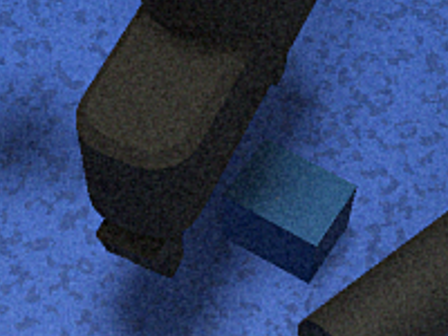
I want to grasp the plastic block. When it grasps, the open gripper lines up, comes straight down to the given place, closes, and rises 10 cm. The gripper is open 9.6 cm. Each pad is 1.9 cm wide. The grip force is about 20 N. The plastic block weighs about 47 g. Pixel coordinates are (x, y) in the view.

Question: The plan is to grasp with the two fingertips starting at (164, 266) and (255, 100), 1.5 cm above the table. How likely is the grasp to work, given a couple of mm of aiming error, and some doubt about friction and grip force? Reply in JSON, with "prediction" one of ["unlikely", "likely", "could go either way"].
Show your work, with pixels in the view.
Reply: Way in: clear.
Between the pads: nothing. They close 0.3 cm to the side of it.
Answer: {"prediction": "unlikely"}
